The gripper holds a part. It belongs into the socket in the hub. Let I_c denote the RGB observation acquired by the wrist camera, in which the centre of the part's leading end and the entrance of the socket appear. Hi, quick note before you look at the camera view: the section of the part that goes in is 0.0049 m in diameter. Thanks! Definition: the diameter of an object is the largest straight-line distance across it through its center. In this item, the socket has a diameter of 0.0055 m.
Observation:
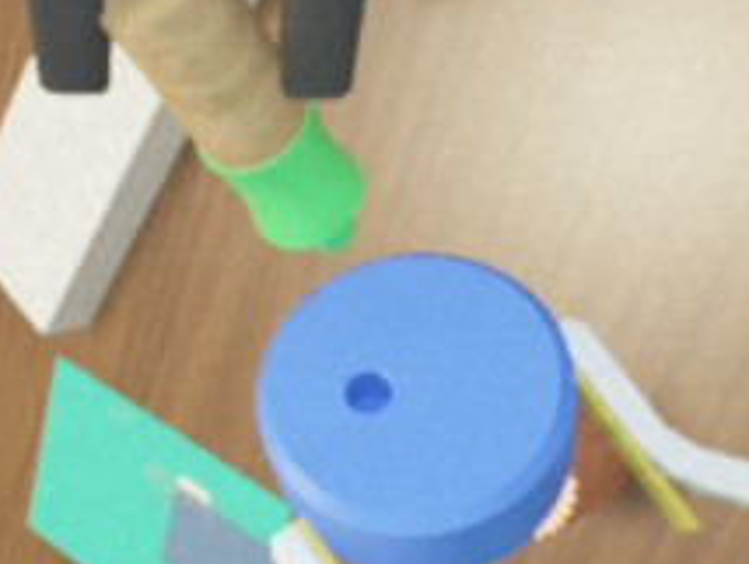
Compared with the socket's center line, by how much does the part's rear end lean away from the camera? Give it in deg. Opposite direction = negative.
3

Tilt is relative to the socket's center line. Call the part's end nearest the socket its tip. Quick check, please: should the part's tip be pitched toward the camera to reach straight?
No

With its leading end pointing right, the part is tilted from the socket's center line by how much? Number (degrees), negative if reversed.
14

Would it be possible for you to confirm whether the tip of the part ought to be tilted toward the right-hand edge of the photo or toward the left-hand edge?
It ought to be tilted toward the left-hand edge.

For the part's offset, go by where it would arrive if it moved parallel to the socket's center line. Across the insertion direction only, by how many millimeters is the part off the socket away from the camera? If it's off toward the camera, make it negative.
+3.3 mm

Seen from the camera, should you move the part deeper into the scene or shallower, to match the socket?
Shallower

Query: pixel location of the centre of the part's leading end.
(333, 231)

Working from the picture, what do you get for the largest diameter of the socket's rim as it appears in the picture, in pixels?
47

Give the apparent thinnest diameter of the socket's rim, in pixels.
41

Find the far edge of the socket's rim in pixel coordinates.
(363, 371)

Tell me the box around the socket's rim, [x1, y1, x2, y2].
[345, 370, 391, 412]

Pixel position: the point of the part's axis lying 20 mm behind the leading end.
(250, 116)

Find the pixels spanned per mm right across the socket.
8.6

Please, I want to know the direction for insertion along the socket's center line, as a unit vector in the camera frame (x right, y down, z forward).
[0.19, 0.46, 0.87]

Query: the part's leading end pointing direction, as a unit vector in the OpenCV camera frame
[0.42, 0.43, 0.80]

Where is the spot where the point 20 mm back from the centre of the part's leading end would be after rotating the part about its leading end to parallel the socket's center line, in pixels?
(303, 106)

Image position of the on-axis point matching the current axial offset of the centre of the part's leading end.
(335, 259)

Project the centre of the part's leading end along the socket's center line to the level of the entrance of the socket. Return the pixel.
(366, 366)
